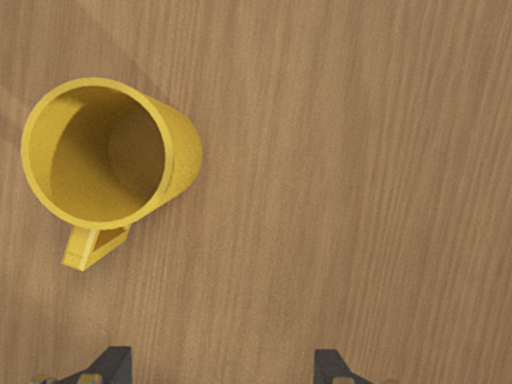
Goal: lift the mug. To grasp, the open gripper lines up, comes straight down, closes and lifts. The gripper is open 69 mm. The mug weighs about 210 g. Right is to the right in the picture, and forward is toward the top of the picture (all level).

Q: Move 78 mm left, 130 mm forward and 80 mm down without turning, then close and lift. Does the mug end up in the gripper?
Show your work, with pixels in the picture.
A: Open fingertips: [29, 61] and [154, 63]
Their height above the table: 61 mm
Way in: clear.
Between the pads: nothing. They close 7 mm to the side of it.
Answer: No.
